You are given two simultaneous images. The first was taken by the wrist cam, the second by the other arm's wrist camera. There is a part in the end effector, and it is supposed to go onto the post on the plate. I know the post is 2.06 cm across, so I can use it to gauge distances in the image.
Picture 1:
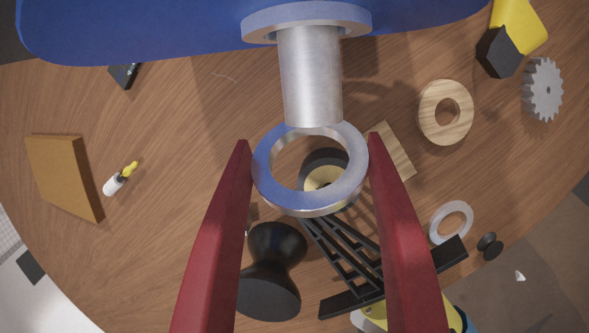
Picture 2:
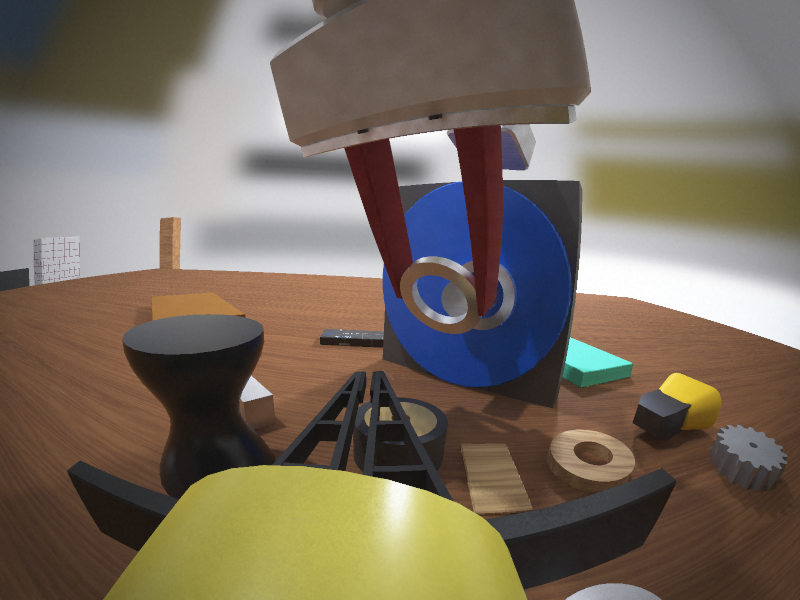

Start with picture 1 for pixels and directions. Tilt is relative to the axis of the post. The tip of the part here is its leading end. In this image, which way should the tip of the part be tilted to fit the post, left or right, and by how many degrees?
Right, 6 degrees

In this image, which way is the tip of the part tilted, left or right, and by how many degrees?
Left, 6 degrees

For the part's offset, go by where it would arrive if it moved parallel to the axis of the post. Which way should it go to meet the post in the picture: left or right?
Right

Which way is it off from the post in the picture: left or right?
Left

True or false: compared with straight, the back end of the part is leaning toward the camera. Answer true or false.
false

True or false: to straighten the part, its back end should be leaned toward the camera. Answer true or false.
true

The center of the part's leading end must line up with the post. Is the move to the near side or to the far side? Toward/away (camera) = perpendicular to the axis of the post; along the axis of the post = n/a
far side

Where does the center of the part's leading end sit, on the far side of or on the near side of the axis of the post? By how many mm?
3.2 mm to the near side

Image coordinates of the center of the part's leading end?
(308, 154)

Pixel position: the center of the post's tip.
(314, 120)

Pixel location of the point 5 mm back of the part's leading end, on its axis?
(310, 163)

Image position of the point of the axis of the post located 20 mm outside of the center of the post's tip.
(317, 172)

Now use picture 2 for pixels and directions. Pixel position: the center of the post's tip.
(458, 299)

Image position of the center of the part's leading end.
(443, 293)

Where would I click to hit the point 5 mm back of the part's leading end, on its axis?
(439, 300)

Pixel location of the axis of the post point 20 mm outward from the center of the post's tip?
(439, 303)

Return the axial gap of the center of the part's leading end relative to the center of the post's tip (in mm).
11.6

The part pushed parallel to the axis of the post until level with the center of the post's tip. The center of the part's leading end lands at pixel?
(454, 292)

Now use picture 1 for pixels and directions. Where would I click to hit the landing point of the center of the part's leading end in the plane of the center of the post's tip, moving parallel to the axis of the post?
(305, 123)

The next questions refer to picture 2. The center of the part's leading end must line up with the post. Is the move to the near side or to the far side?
near side

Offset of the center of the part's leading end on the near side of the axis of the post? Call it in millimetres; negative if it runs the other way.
-1.7

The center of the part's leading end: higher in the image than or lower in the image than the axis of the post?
higher

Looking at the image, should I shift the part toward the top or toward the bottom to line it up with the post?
Shift it toward the bottom of the image.
